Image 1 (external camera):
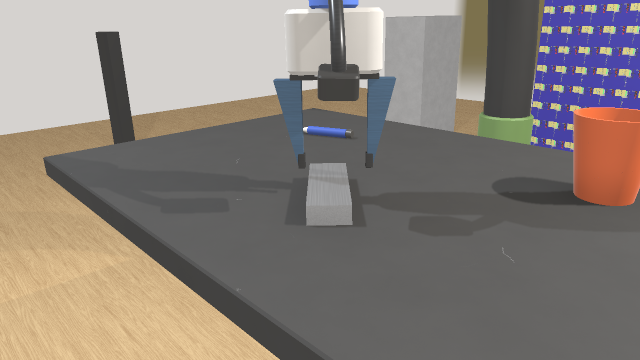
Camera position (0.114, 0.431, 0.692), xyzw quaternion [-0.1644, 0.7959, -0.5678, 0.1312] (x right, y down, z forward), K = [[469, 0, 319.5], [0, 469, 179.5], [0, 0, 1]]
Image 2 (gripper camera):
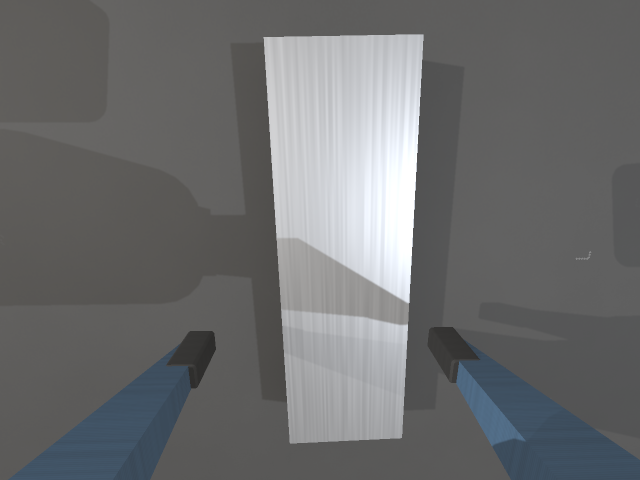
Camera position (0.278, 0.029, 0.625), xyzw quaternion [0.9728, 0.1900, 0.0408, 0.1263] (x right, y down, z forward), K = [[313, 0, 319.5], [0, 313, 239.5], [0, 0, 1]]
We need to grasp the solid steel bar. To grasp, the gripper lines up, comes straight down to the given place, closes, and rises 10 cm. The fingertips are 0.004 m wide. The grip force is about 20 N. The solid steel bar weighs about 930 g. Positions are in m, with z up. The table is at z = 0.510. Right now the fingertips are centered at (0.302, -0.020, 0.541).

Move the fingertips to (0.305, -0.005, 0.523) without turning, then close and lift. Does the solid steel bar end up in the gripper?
Yes
